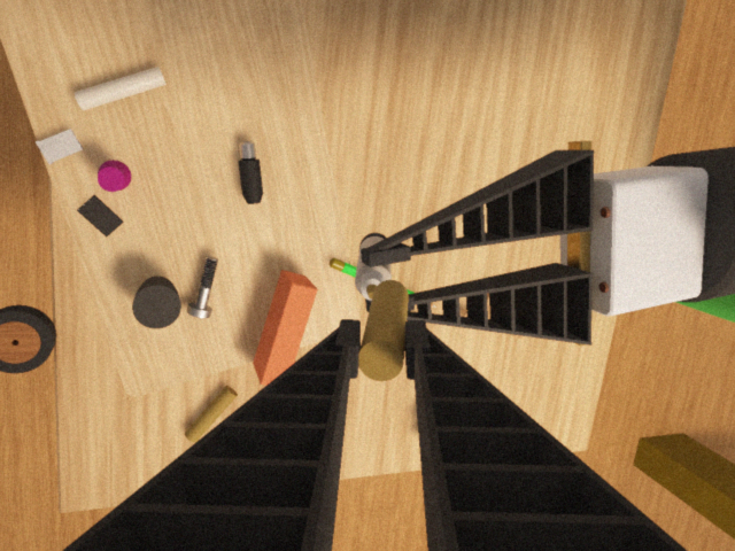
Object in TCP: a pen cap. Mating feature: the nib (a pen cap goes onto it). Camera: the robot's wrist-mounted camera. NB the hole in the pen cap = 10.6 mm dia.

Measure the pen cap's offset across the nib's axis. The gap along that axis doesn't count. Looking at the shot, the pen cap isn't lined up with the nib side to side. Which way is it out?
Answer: Right

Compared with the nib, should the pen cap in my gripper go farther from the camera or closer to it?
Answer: It should go farther from the camera.

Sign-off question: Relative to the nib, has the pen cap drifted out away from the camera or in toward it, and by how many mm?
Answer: In toward the camera, 2.4 mm

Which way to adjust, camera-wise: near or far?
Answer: Far.

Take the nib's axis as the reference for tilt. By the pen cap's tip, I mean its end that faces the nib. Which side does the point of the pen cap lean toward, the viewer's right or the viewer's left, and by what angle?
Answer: The viewer's right, 4°
